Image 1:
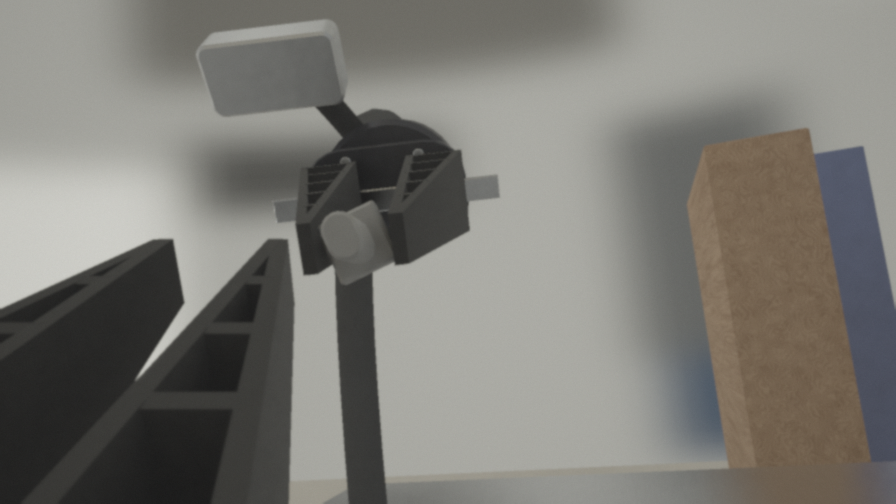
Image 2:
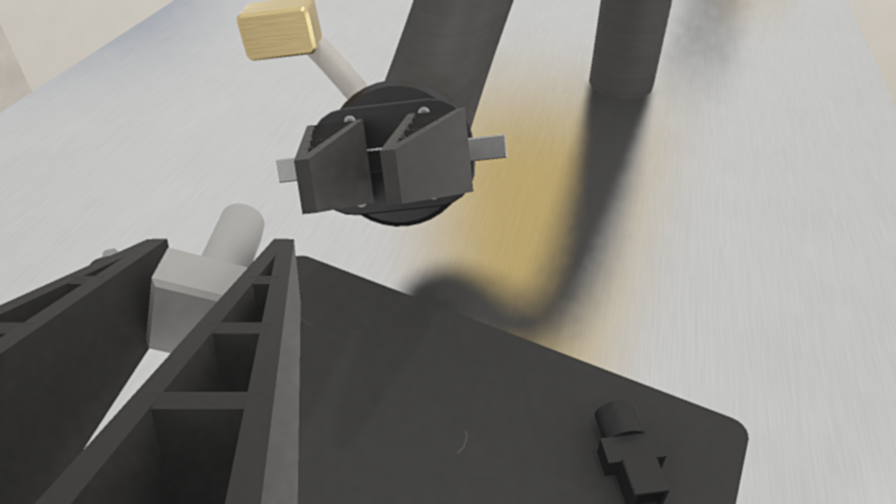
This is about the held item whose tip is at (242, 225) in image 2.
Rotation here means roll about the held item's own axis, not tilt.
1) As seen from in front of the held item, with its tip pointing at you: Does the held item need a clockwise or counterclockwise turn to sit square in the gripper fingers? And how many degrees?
19° clockwise

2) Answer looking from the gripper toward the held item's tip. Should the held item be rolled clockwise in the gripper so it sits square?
No

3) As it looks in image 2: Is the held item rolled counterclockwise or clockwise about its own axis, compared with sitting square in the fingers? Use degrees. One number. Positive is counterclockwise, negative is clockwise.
-19

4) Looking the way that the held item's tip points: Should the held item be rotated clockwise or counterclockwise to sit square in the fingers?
Counterclockwise
